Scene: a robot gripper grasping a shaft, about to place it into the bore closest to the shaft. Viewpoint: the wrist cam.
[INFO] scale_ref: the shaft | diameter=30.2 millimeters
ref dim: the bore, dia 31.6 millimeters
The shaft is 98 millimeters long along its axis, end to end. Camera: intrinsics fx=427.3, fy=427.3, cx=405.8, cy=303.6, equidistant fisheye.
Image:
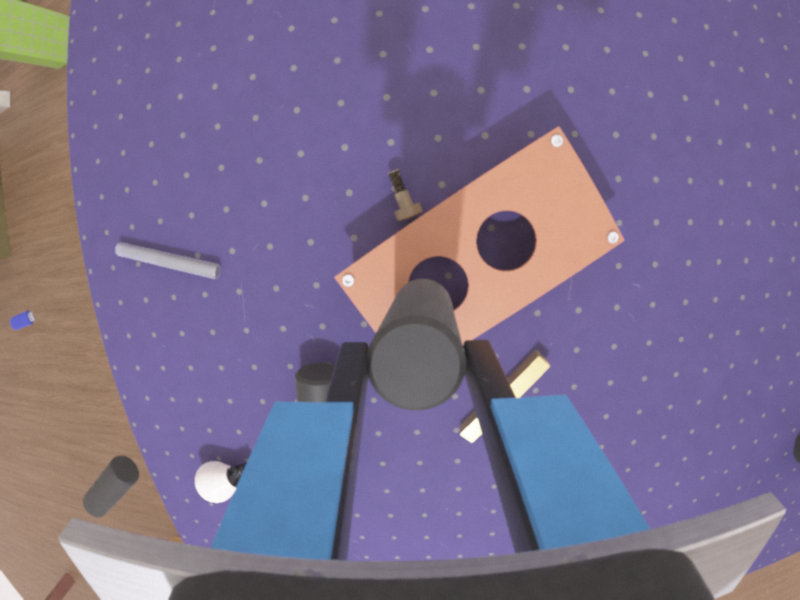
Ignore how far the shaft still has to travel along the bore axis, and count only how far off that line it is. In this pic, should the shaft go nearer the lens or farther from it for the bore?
Nearer

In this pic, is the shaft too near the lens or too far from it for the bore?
Too far

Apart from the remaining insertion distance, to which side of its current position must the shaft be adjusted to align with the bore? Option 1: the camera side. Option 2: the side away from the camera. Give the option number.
1

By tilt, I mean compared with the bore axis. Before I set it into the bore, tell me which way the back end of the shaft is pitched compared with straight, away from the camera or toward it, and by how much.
Toward the camera by 7°

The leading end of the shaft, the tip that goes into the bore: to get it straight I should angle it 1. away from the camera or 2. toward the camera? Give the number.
2

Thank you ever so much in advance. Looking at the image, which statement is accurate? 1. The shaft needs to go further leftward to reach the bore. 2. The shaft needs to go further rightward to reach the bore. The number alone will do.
2

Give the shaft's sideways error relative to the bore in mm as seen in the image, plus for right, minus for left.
-7.6 mm
